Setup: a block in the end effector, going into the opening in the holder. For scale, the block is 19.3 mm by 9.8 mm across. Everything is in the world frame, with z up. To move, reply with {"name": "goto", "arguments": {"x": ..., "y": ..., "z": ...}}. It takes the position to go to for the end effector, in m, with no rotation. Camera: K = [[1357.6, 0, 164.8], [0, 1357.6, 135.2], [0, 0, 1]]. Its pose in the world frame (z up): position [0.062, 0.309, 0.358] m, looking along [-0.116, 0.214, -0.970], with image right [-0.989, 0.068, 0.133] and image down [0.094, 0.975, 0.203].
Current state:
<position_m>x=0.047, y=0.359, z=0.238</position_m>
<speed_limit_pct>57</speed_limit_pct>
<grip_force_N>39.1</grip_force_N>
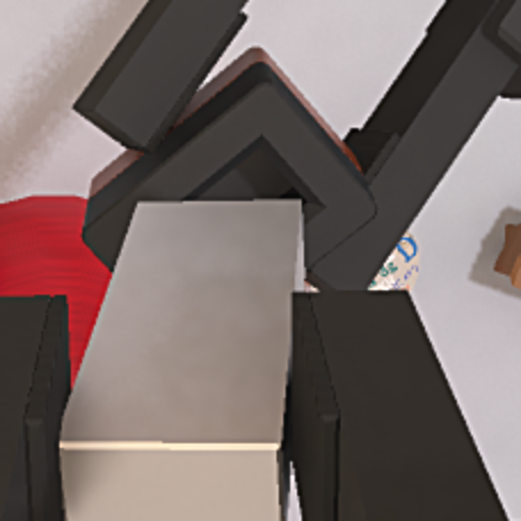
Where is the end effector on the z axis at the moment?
0.238

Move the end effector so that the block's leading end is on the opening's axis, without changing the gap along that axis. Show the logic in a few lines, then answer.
Now at x=0.047, y=0.359, z=0.238
Move by x=-0.002, y=0.008, z=0.000
x: 0.047 - 0.002 = 0.045
y: 0.359 + 0.008 = 0.367
z: 0.238 + 0.000 = 0.238
Answer: {"name": "goto", "arguments": {"x": 0.045, "y": 0.367, "z": 0.238}}
